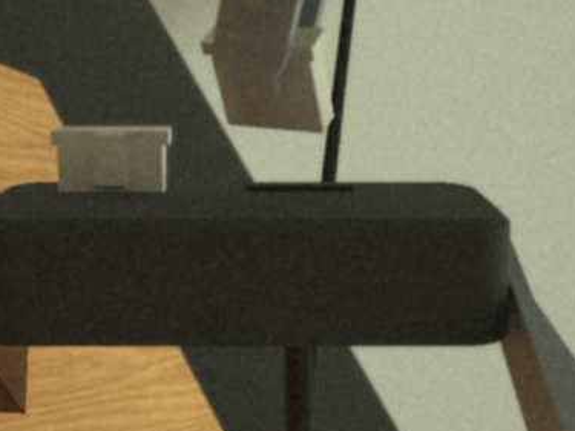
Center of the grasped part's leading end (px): (280, 121)
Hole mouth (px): (299, 188)
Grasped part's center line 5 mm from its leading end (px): (274, 92)
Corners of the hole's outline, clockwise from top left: (245, 185), (351, 185), (354, 191), (245, 191)
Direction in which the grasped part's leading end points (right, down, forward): [0.20, 0.82, 0.54]
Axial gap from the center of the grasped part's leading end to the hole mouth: 9.7 mm
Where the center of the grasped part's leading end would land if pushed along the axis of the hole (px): (280, 188)

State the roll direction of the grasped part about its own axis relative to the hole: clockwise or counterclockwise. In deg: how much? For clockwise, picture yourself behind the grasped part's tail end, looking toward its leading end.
Clockwise, 26.6°

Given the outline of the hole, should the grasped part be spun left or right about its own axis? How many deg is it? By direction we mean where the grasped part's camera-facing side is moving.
Right, 26.6°

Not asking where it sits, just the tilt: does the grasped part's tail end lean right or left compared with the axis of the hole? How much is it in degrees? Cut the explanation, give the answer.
Left, 10.2°

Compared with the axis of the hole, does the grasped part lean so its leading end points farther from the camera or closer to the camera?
Farther

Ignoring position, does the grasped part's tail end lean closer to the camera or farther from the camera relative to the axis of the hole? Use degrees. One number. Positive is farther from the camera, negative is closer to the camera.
-27.3

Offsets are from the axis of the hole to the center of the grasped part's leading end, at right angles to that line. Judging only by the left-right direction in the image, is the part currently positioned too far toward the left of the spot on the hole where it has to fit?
Yes

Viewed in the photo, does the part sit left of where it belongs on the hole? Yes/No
Yes
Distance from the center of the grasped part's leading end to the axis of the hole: 2.8 mm
